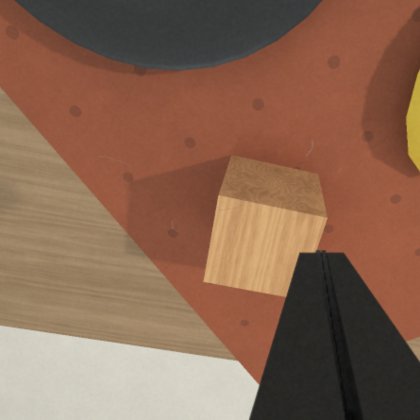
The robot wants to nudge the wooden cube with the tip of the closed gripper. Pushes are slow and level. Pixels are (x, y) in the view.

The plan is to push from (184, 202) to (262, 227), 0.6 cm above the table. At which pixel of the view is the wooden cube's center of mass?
(264, 224)

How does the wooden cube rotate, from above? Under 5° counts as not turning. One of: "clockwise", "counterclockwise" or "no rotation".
counterclockwise
